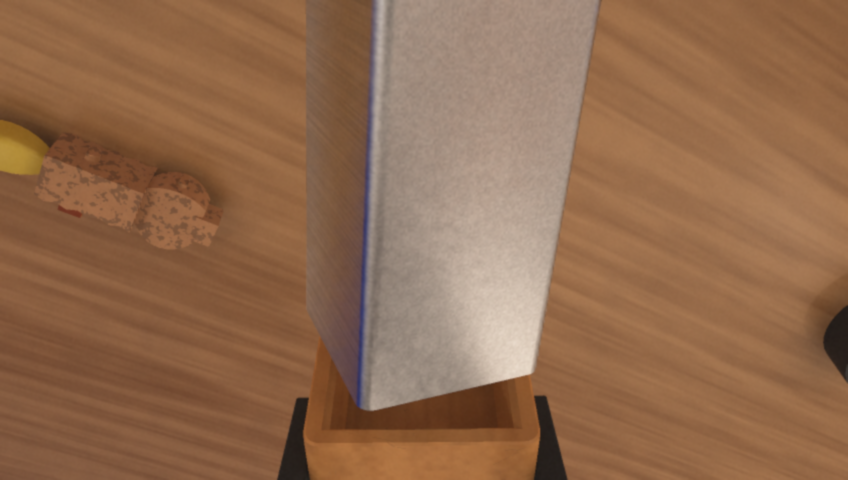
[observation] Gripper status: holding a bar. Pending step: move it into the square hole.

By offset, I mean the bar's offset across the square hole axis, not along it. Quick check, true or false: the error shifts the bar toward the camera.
True
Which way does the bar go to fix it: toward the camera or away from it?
Away from the camera, 5.7 mm.
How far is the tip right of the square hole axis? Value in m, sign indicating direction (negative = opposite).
-0.0008
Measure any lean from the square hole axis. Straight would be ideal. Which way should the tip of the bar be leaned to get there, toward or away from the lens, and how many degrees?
Away from the lens, 8°
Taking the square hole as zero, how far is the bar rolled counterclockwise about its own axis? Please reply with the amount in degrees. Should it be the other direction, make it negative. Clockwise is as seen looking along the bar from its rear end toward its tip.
+23
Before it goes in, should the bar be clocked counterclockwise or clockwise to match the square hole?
clockwise
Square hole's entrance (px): [421, 358]
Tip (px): [416, 336]
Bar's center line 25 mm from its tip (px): [427, 197]
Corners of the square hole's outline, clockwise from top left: [344, 304], [496, 303], [514, 423], [329, 424]
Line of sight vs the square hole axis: 45°
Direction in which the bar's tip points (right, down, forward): [-0.07, 0.89, 0.45]
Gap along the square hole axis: 0.0107 m
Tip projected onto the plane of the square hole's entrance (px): [416, 381]
